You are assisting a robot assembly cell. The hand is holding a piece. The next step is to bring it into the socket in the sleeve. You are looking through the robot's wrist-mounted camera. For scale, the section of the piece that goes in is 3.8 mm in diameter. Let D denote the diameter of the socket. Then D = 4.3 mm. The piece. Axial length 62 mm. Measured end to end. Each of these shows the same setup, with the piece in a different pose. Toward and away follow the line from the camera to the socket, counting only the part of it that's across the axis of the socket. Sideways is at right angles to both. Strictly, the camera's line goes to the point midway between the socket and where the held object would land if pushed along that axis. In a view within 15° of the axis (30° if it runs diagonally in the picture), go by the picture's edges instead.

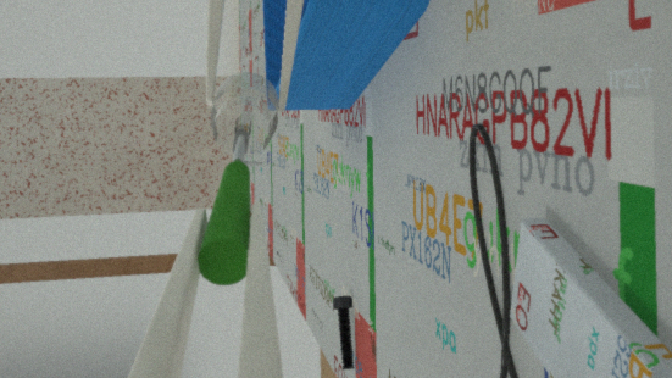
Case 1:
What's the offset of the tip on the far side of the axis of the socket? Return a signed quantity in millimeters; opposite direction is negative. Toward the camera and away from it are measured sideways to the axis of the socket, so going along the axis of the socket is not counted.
0
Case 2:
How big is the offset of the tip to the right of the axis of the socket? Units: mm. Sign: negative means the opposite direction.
0
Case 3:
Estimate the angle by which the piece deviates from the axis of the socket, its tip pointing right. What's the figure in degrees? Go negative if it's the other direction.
0
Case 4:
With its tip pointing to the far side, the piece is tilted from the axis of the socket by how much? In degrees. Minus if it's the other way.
0
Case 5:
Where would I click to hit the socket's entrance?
x=242, y=131
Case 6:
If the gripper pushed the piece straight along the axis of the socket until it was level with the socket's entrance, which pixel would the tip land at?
x=242, y=131

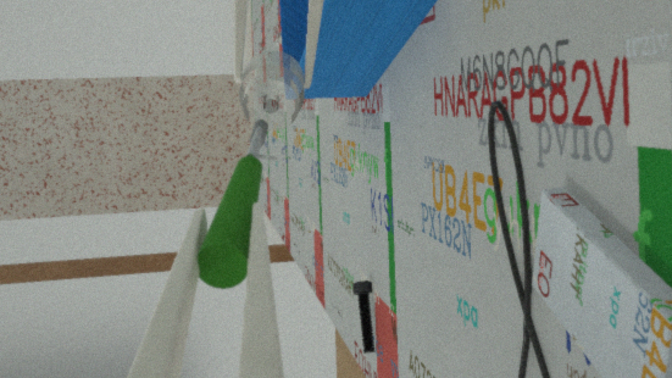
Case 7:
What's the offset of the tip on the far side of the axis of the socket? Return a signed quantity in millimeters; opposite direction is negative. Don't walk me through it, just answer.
+1
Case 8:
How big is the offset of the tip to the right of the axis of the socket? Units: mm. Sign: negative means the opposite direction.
-2
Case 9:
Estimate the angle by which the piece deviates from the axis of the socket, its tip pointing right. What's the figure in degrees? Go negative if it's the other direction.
+4
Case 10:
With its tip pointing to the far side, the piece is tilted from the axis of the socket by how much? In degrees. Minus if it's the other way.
-4
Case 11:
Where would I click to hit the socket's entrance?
x=271, y=106
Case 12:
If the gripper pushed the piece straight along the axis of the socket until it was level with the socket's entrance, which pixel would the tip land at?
x=262, y=110

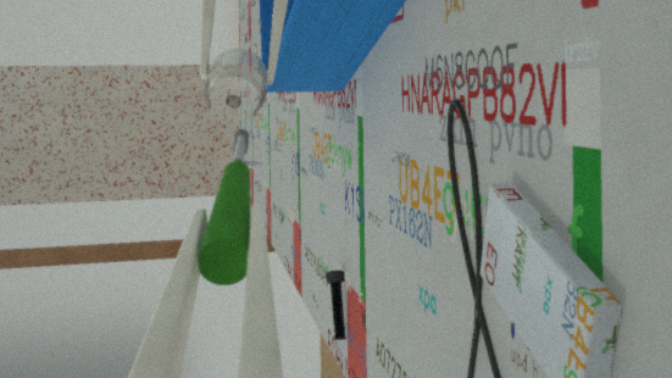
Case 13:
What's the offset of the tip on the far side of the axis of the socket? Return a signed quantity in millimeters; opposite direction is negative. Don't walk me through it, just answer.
-1
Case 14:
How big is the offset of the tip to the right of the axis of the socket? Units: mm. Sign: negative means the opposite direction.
+4
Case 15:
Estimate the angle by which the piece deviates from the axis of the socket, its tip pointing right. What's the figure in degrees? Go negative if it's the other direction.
0
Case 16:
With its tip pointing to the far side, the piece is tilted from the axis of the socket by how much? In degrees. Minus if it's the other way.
+1
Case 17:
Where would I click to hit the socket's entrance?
x=233, y=101
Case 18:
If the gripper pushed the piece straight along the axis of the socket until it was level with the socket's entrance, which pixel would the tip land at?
x=246, y=100

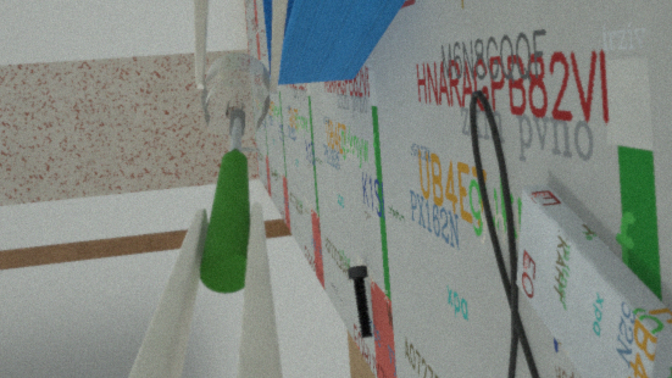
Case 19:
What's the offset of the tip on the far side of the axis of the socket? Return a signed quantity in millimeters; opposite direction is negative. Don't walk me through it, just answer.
-1
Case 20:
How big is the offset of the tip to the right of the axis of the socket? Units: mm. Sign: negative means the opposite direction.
+1
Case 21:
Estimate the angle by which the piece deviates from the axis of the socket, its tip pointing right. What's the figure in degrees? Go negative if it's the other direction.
-1
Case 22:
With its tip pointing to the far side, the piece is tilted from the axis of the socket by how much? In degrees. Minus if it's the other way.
-6
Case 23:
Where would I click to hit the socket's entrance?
x=234, y=113
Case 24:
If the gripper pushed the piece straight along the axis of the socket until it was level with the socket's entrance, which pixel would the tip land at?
x=238, y=111

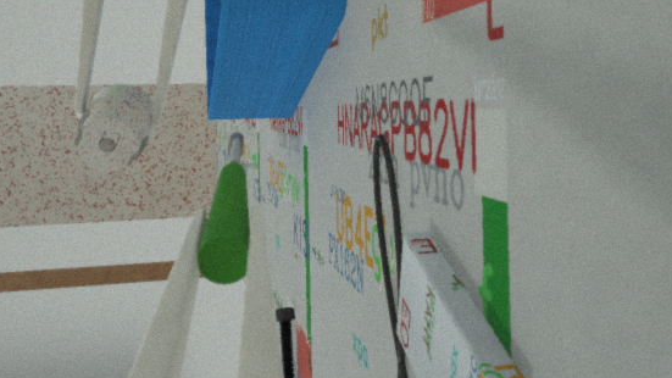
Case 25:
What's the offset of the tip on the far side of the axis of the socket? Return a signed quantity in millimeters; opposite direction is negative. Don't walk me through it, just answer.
-12
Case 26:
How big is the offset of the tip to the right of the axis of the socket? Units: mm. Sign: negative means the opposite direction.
+31
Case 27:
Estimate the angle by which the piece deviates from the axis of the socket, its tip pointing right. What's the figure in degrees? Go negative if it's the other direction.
0
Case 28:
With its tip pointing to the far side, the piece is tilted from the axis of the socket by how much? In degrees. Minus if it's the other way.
+1
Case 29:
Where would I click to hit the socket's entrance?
x=107, y=145
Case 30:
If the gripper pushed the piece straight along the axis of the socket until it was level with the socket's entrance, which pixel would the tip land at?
x=236, y=138

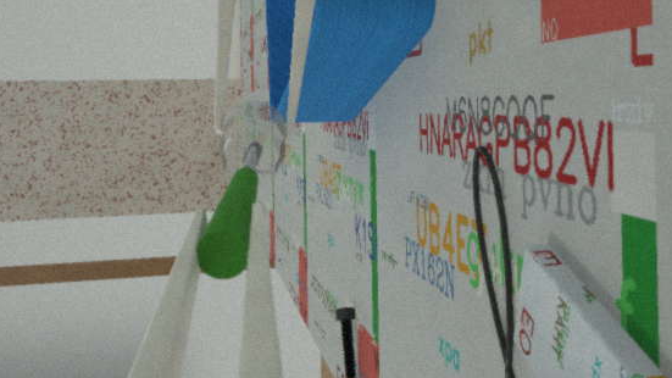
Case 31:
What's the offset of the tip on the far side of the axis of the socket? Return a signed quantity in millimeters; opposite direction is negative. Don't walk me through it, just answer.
-5
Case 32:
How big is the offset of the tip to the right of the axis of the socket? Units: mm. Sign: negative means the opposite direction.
+1
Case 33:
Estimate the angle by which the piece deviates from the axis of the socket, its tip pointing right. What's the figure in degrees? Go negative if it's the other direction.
+4
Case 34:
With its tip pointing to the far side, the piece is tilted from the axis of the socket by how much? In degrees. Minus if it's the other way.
+4
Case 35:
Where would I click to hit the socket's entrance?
x=251, y=160
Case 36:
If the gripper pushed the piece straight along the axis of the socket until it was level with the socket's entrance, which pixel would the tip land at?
x=255, y=143

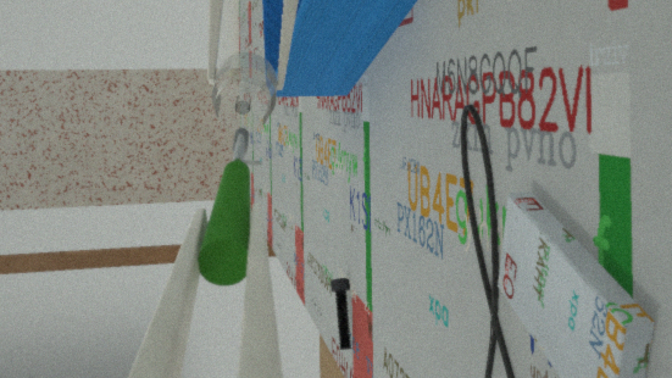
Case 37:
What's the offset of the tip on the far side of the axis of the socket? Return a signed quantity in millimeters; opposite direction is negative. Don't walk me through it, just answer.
+1
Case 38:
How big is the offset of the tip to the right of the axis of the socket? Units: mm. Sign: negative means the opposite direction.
+1
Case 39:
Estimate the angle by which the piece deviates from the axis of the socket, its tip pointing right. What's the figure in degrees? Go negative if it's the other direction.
0
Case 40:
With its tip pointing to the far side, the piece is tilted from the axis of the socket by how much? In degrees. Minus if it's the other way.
0
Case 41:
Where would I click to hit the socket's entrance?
x=242, y=107
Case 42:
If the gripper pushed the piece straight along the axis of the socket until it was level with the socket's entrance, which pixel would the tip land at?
x=244, y=112

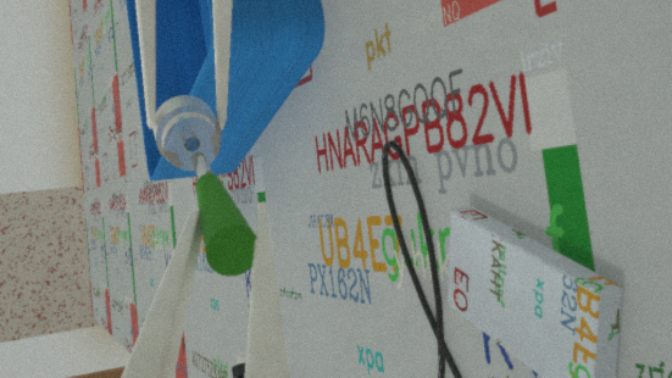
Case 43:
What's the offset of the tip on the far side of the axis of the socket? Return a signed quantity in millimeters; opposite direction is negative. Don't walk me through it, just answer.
0
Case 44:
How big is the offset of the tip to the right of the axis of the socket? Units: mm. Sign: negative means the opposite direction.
0
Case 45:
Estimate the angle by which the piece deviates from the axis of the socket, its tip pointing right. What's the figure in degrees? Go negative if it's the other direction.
0
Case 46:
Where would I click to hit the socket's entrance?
x=192, y=144
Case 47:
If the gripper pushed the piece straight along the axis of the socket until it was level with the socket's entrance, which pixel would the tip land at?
x=192, y=144
